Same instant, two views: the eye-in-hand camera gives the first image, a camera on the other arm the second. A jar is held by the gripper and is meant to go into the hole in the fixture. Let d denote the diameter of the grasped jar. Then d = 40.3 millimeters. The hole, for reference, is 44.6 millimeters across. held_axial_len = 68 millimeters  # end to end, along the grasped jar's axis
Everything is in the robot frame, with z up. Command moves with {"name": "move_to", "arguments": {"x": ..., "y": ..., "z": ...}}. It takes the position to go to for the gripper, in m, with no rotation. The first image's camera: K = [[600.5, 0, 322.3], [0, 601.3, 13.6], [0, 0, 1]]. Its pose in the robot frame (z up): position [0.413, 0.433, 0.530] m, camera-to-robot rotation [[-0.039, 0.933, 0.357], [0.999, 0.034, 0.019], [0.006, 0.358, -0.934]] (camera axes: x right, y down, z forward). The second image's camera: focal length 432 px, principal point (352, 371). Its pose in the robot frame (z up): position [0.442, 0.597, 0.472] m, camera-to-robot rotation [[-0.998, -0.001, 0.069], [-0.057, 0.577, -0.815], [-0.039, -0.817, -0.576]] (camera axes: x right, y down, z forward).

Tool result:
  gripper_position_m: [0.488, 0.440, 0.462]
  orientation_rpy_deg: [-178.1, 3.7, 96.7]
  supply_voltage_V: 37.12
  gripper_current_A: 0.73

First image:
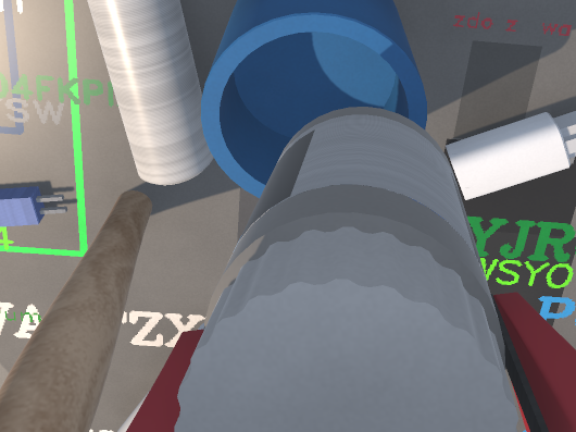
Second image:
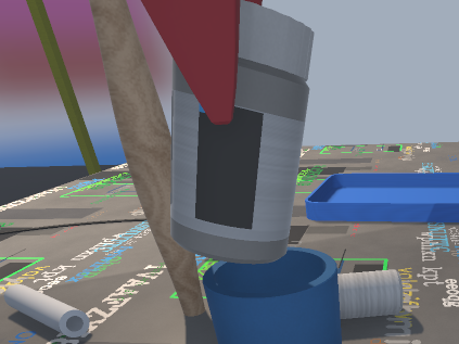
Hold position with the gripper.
{"name": "move_to", "arguments": {"x": 0.488, "y": 0.440, "z": 0.462}}

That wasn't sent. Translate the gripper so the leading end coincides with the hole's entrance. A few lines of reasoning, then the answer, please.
Now at [0.488, 0.440, 0.462]
Move by [-0.010, -0.011, -0.013]
x: 0.488 - 0.010 = 0.478
y: 0.440 - 0.011 = 0.429
z: 0.462 - 0.013 = 0.449
Answer: {"name": "move_to", "arguments": {"x": 0.478, "y": 0.429, "z": 0.449}}

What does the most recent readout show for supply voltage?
37.12 V
